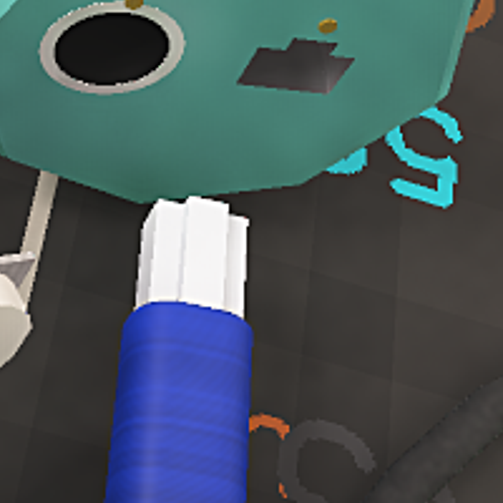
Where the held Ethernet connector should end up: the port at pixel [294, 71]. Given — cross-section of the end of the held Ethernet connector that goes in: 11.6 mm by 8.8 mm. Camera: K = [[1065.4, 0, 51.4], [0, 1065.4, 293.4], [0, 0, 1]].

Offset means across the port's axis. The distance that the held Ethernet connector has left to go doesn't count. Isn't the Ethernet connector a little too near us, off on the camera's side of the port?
No

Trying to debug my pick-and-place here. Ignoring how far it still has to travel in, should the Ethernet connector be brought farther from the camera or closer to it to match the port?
Closer

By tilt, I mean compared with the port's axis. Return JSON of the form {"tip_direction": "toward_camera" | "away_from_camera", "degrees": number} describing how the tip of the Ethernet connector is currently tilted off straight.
{"tip_direction": "away_from_camera", "degrees": 4}

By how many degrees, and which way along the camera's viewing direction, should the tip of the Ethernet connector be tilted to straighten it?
4° toward the camera

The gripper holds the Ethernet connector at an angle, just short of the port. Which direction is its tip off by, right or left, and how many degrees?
Right, 9 degrees

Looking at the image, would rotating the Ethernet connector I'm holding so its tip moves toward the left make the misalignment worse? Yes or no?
No

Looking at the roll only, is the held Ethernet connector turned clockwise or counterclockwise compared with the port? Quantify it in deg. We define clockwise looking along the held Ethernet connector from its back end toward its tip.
counterclockwise, 1°

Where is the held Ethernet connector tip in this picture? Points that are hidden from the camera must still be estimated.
(194, 220)

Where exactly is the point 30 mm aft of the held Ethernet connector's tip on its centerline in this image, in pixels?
(178, 445)

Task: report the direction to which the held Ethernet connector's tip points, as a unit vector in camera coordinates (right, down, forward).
[0.12, -0.89, 0.45]

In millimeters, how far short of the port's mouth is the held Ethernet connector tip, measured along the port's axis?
11 mm

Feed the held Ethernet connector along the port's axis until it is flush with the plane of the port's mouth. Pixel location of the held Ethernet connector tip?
(186, 146)

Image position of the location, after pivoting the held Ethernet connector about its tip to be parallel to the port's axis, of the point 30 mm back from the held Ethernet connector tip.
(219, 449)

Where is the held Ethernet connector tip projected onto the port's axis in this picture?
(307, 150)
